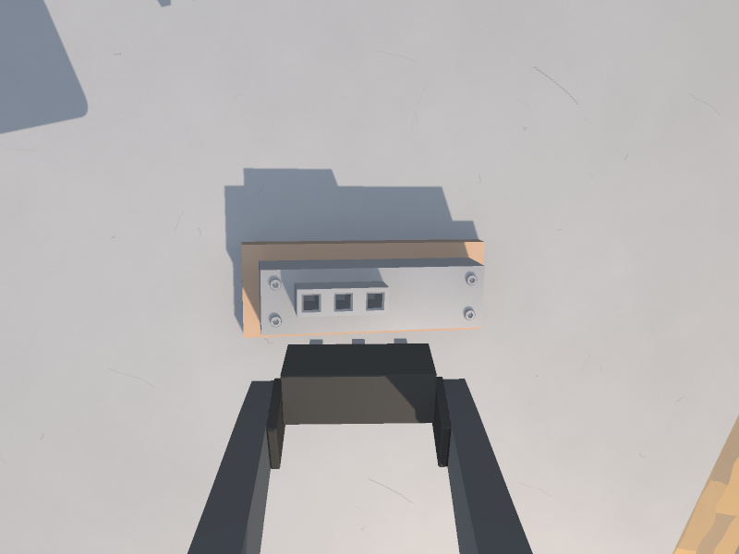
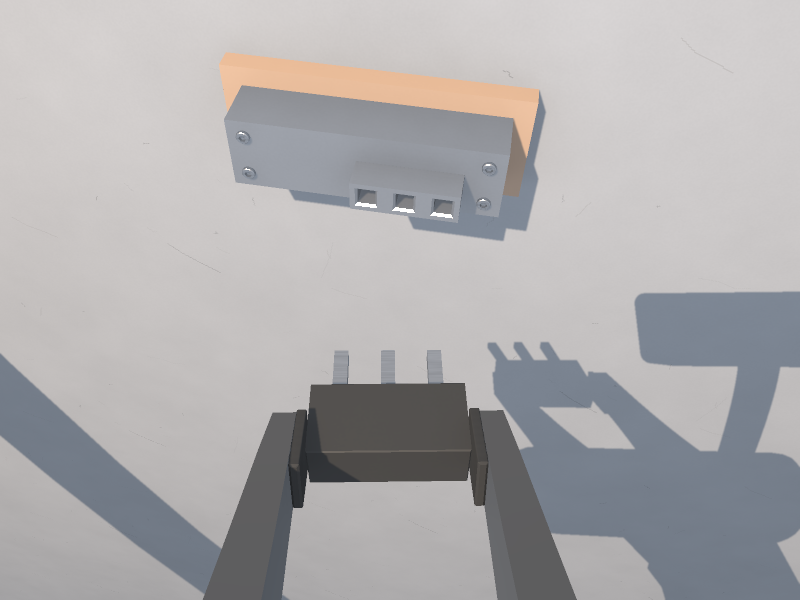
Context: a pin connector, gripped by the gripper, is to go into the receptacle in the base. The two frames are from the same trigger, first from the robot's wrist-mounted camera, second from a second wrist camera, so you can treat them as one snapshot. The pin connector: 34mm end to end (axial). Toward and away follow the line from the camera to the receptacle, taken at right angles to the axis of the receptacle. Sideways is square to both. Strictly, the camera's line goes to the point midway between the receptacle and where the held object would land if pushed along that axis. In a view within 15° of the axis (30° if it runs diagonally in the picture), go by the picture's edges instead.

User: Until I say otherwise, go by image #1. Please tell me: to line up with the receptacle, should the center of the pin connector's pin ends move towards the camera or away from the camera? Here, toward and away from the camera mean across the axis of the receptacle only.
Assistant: away

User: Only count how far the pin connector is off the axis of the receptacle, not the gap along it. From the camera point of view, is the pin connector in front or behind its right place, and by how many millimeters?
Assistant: In front, 3.7 mm

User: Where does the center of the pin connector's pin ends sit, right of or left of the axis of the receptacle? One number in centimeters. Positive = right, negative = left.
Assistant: -0.30

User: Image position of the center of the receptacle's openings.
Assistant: [343, 302]

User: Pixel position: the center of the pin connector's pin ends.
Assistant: [358, 344]

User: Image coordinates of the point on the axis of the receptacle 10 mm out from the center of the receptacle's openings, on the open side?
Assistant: [347, 309]

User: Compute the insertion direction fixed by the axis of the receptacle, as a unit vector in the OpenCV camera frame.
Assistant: [-0.19, -0.21, 0.96]

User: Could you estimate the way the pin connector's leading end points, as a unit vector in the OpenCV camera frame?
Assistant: [-0.02, -0.30, 0.95]

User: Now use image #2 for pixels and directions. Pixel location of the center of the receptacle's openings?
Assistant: [404, 203]

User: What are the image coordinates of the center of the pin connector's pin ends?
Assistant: [387, 354]

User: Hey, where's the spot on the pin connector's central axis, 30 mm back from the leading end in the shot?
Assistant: [388, 453]

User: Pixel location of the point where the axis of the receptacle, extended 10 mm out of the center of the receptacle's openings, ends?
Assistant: [399, 225]

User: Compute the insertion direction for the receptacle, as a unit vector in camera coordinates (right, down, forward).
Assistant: [0.16, -0.76, 0.63]

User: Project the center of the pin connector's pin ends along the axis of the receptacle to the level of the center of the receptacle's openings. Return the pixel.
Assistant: [418, 209]

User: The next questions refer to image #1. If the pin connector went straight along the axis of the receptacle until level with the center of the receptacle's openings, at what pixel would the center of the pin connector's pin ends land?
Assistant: [331, 298]

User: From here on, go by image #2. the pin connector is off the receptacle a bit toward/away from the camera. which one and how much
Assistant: away, 1.2 mm

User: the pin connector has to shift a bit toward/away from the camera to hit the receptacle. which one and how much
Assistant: toward, 1.2 mm

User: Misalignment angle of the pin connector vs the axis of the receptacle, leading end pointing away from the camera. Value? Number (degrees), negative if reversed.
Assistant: 6
